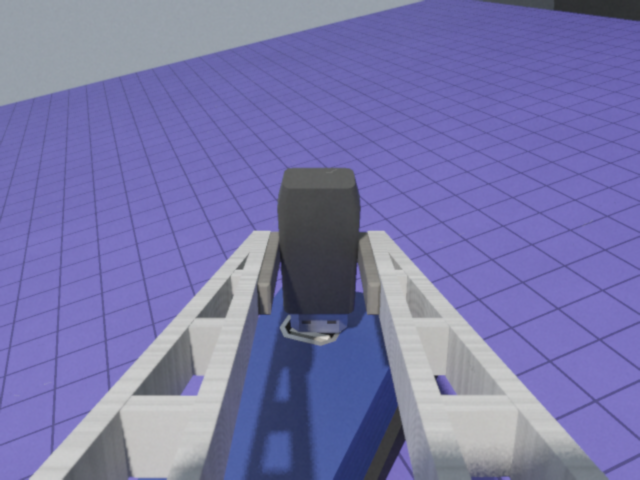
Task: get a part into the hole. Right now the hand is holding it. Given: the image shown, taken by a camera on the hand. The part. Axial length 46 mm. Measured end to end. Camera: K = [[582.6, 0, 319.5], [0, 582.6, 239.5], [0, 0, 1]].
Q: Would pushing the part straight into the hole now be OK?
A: No. Swing the part's back end 11° left and 9° away from the camera, pivoting on its tip. Roll it 27° clockwise, as seen from its back end. Move the part 2.8 mm left and 2.2 mm away from the camera. Then slide it straight in.
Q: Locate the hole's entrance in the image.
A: (308, 331)
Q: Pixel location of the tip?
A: (319, 326)
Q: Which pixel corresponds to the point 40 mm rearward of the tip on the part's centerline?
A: (318, 202)
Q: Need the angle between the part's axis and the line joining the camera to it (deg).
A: 39°
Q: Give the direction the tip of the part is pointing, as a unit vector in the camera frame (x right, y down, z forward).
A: [0.00, 0.73, 0.68]
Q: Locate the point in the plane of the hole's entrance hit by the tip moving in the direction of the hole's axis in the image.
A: (321, 333)
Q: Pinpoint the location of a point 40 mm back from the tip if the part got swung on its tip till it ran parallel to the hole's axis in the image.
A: (275, 194)
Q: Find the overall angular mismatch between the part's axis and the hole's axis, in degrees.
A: 15°
